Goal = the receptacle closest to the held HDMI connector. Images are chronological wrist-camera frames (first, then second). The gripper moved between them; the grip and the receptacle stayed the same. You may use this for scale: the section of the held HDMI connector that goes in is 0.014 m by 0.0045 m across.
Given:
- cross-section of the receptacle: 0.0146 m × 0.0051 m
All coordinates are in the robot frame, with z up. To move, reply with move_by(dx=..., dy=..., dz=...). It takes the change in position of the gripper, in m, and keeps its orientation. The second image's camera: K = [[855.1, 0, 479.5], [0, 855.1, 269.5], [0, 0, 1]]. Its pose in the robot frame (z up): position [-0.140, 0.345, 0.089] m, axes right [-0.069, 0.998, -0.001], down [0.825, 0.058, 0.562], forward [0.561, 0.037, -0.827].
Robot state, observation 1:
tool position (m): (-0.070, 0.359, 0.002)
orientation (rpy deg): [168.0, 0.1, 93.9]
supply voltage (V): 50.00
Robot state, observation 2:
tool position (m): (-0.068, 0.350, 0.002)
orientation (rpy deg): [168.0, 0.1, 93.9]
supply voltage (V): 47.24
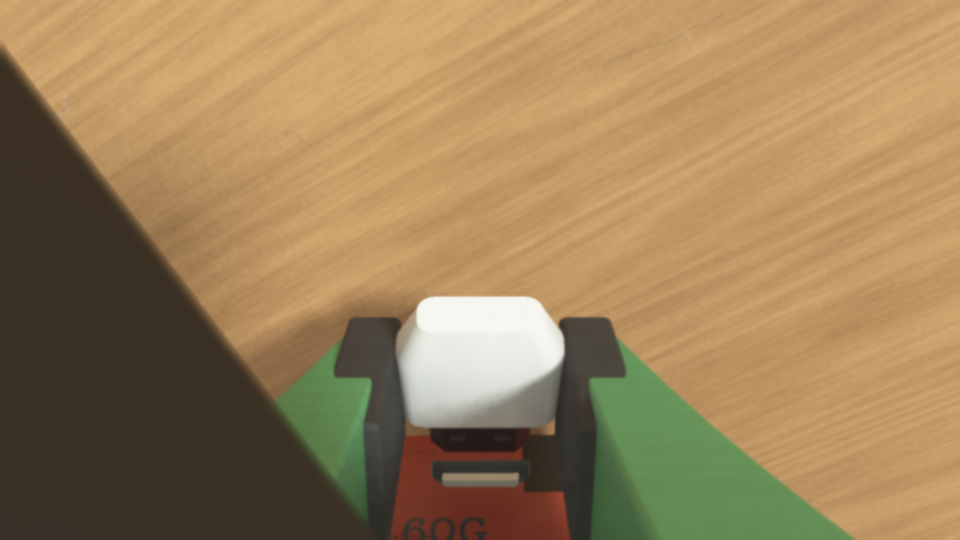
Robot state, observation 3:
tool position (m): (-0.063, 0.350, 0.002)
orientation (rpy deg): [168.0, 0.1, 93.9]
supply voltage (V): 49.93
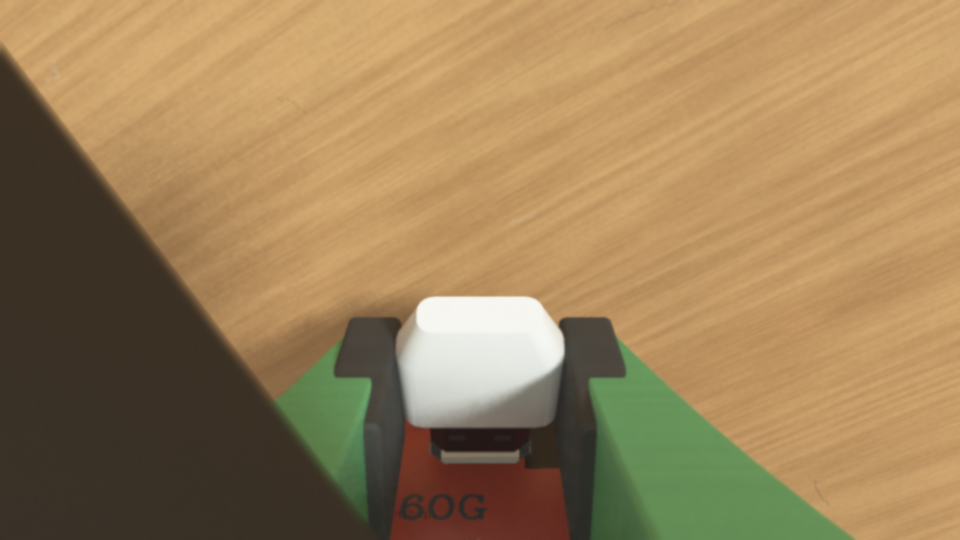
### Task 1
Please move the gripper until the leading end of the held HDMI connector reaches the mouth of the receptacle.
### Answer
move_by(dx=0.002, dy=0.000, dz=0.000)
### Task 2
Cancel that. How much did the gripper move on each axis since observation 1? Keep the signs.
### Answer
(0.007, -0.009, 0.000)
